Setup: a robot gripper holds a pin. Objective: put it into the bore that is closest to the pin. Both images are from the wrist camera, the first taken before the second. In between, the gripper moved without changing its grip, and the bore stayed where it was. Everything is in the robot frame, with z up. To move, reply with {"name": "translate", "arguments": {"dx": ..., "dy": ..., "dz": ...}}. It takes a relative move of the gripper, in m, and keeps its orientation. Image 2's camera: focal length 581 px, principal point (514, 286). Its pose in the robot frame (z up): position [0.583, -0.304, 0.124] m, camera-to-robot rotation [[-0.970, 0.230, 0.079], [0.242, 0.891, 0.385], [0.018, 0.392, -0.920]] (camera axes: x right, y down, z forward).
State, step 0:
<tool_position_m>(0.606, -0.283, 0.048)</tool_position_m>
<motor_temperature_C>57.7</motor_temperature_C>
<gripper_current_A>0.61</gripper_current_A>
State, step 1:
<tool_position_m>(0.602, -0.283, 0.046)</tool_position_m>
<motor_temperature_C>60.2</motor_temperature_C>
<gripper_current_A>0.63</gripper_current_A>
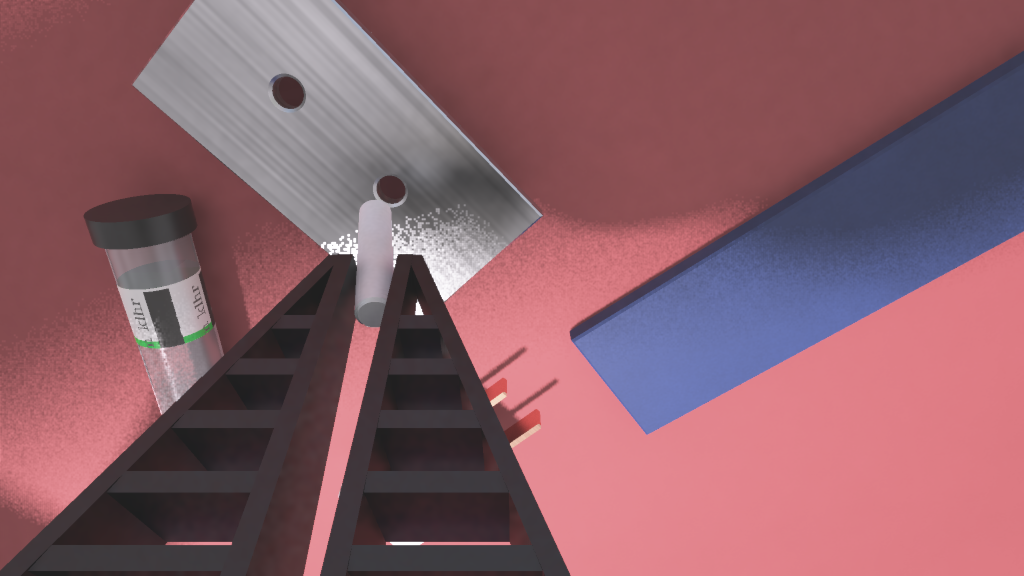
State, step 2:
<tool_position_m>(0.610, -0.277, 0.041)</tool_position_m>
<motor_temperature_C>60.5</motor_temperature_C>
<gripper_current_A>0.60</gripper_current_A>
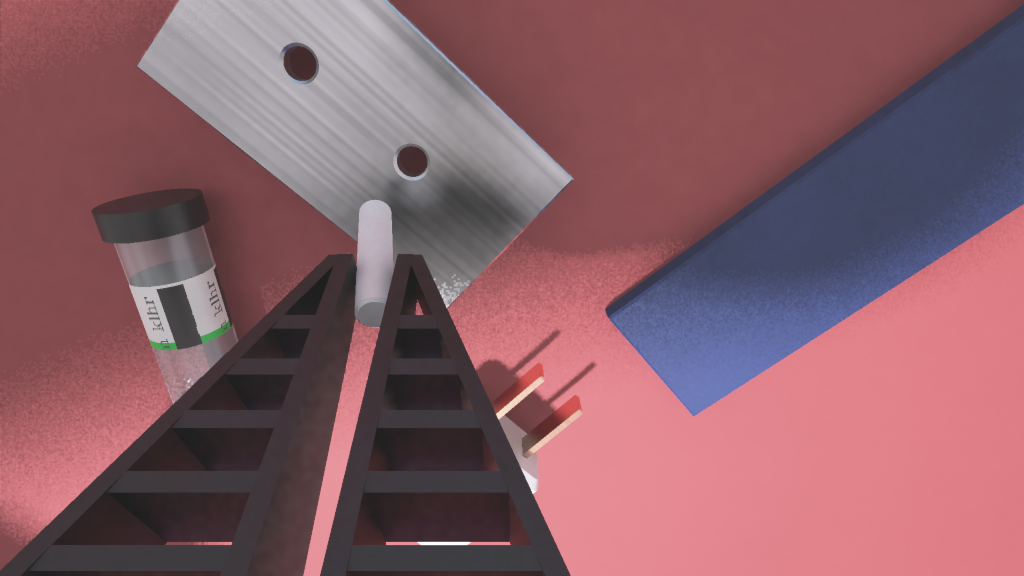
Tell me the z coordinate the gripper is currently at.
0.041
